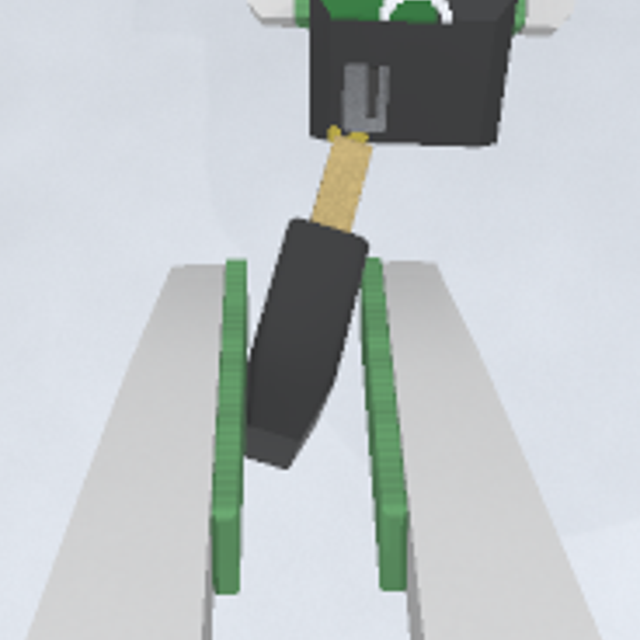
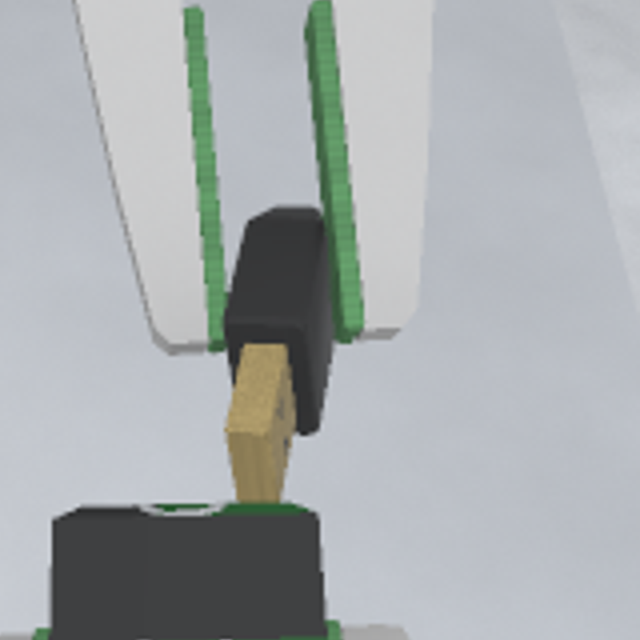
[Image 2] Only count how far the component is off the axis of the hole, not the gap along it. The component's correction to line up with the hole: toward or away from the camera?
Away
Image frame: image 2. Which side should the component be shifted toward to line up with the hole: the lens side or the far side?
the far side
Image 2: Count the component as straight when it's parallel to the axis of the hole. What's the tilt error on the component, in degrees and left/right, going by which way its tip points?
12° left
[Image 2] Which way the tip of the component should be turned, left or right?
It should be turned to the right.
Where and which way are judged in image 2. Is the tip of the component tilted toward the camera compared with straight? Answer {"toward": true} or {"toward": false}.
{"toward": true}
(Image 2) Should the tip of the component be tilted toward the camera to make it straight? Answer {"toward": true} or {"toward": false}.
{"toward": false}
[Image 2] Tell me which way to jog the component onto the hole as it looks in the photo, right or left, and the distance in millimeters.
Left, 2 millimeters
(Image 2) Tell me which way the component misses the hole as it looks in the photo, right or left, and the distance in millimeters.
Right, 2 millimeters
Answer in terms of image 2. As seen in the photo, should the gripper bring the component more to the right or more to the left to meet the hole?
It should bring it more to the left.
